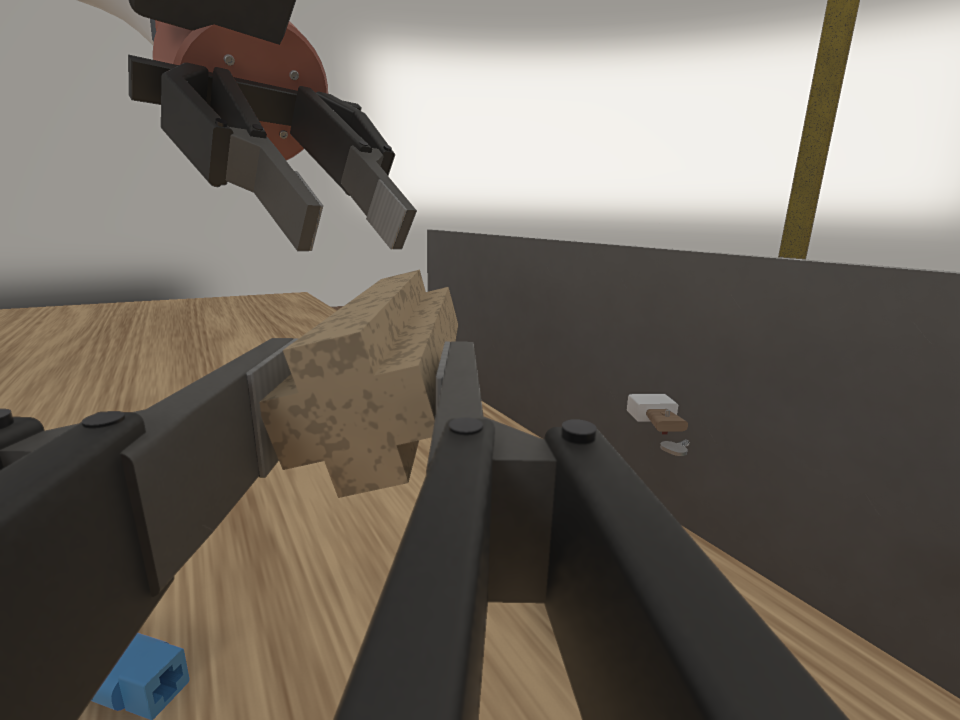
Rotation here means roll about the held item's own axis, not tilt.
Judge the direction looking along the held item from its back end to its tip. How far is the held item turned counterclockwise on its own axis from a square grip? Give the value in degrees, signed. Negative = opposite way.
15
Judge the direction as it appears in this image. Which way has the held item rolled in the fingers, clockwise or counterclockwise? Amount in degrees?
15° counterclockwise
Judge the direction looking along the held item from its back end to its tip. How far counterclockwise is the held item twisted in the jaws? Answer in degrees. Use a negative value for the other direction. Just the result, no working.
15
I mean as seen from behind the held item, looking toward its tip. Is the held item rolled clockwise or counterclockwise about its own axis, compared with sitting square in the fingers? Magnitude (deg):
15° counterclockwise
